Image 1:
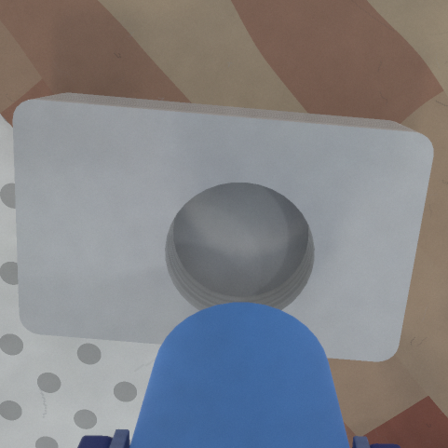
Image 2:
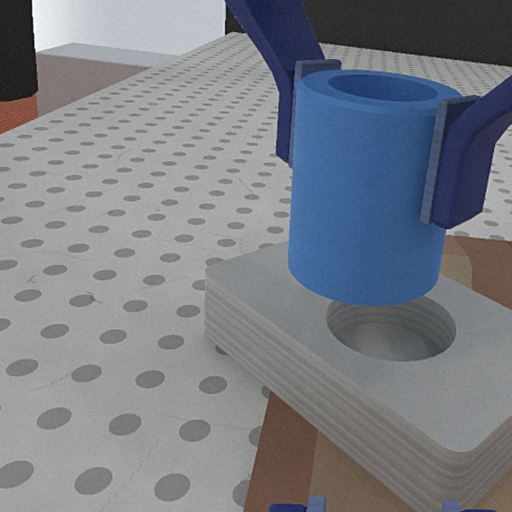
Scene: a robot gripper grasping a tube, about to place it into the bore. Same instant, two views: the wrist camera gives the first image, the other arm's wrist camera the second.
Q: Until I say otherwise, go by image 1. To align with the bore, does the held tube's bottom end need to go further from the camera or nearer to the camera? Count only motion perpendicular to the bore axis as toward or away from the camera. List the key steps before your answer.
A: Image 1: leading end at [241, 381], bore at [239, 254]
Image 2: leading end at [364, 263], bore at [391, 320]
Let g be the gap along the axis, d the offset away from image 1's camera, and s the offset to the right in image 1
s ≈ 1.7 mm
In image 1 it looks 27.3 mm out along the axis: 0.39 g + 0.92 d - 0.02 s = 27.3
In image 2 it looks 13.1 mm out along the axis: 0.84 g - 0.45 d - 0.3 s = 13.1
Solving: g = 26.2 mm, d = 18.6 mm
So: nearer

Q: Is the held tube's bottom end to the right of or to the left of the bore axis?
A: right

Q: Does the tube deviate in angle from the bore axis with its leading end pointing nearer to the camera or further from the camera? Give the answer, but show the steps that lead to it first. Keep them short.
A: Leading end at [241, 381]
10 mm back along its center line: [240, 415]
If it were straight, that would be at [240, 414]
The difference has a component of 1.3 px further from the camera
At about 4.28 px/mm, that's 1.3 / 4.28 = 0.3 mm
Its rear end leans asin(0.3 / 10) = 2° that way, so its leading end points nearer to the camera
So: nearer
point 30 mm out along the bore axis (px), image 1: [236, 313]
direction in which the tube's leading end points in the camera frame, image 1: [0.00, -0.27, 0.96]
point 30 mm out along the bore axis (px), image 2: [404, 228]
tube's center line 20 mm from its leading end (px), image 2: [371, 191]
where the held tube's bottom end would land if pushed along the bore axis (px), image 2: [353, 347]
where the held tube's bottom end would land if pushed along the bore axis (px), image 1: [243, 318]

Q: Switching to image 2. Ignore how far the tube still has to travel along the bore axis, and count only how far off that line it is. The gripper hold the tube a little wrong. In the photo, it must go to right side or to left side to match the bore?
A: Right side

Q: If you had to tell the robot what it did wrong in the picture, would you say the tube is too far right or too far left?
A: I'd say it's too far left.
